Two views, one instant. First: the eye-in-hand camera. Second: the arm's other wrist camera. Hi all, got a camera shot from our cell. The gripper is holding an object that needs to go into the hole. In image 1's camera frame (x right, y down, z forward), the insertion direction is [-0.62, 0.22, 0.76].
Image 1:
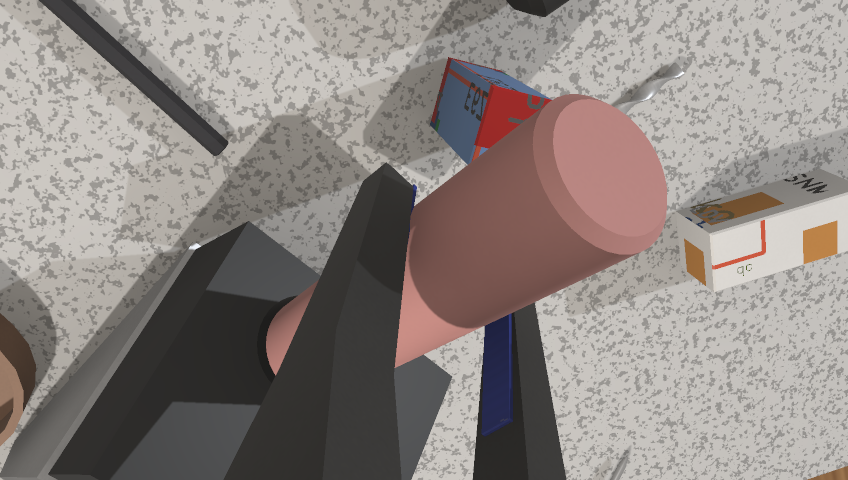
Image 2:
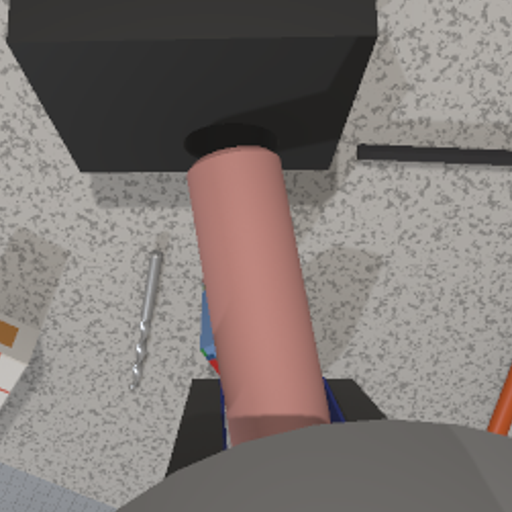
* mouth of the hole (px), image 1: (304, 346)
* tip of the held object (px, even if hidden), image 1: (312, 349)
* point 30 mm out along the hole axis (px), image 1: (368, 330)
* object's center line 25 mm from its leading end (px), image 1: (356, 322)
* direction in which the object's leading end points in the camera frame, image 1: [-0.51, 0.35, 0.78]
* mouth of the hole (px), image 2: (231, 144)
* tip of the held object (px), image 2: (232, 162)
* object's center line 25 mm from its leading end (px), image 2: (247, 250)
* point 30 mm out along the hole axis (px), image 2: (232, 248)
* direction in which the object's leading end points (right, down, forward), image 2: [-0.16, -0.97, 0.17]
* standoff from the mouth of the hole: 6.1 mm
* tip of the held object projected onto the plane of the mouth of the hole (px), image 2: (231, 141)
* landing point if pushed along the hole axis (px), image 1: (300, 352)
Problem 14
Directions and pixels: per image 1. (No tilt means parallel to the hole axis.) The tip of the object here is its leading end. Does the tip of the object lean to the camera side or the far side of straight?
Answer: It leans to the far side, by 5°.
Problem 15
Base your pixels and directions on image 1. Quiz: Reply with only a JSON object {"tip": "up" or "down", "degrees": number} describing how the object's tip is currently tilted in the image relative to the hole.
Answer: {"tip": "down", "degrees": 9}
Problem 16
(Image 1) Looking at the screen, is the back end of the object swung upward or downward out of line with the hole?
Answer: upward
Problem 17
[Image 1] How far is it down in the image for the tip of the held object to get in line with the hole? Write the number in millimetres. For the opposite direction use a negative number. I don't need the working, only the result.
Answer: -1.3
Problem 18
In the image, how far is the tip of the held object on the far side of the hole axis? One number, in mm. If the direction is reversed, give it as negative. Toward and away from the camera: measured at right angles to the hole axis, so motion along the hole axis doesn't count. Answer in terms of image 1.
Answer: -1.5
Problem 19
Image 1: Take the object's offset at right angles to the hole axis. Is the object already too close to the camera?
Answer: Yes
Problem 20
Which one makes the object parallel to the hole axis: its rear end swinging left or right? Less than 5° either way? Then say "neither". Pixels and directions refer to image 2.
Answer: left
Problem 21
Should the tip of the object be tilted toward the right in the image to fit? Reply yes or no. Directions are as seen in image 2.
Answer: yes
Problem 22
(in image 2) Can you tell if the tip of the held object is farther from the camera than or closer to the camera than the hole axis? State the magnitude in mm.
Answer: 2.0 mm closer
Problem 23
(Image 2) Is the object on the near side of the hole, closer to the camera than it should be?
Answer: Yes
